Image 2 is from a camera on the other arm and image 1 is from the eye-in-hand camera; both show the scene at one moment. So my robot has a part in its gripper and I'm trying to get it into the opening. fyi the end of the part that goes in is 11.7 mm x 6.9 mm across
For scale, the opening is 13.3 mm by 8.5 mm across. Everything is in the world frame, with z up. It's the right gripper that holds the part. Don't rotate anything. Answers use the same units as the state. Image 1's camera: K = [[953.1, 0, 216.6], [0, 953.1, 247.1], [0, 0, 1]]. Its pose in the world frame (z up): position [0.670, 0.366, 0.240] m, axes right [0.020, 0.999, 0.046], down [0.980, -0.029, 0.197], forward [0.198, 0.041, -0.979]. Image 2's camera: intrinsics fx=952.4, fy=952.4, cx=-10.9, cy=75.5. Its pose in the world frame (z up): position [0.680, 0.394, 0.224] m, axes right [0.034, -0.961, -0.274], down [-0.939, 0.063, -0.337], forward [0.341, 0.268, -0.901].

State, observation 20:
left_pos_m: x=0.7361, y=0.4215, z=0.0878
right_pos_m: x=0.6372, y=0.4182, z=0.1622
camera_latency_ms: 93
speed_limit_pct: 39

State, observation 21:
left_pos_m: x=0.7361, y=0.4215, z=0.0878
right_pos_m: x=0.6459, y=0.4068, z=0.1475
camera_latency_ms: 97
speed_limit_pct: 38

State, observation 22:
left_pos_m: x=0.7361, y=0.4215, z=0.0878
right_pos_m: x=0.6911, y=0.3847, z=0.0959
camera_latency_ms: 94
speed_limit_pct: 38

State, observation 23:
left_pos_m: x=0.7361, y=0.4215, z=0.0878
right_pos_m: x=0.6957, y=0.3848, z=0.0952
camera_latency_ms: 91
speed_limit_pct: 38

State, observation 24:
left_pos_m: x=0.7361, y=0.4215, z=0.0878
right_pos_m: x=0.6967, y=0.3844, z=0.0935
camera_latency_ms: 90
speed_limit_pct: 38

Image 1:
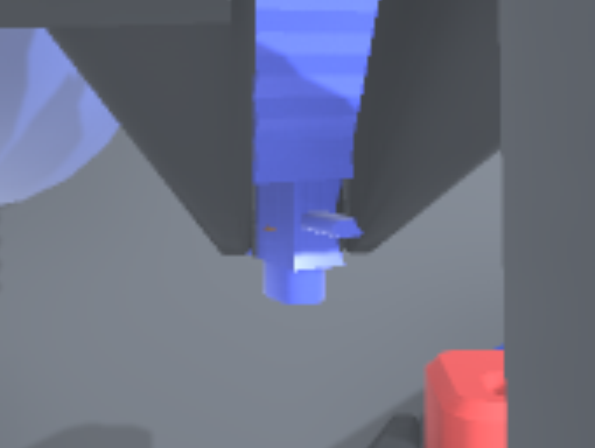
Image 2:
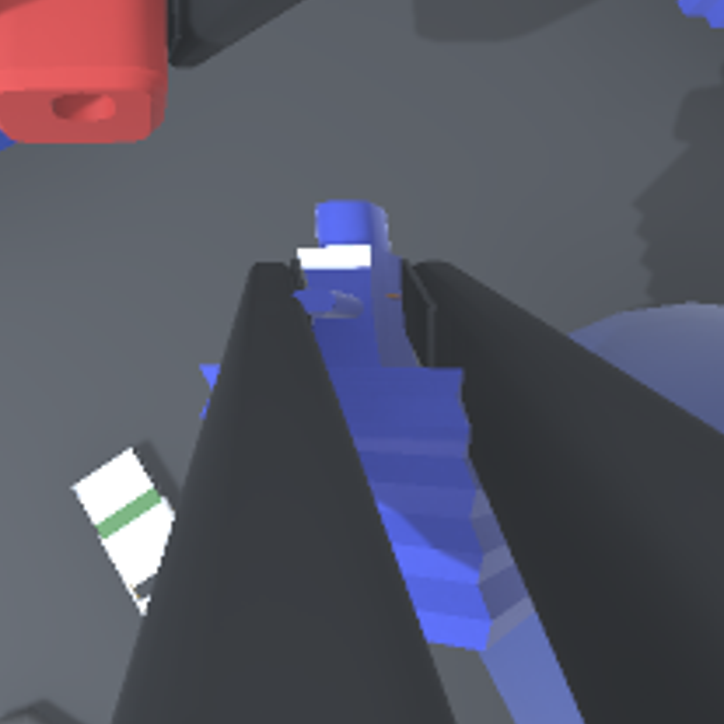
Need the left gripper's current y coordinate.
0.4215
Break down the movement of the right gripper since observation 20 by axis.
x=0.0595, y=-0.0338, z=-0.0687
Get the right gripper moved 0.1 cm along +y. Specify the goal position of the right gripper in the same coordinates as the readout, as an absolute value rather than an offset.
x=0.6967, y=0.3854, z=0.0935
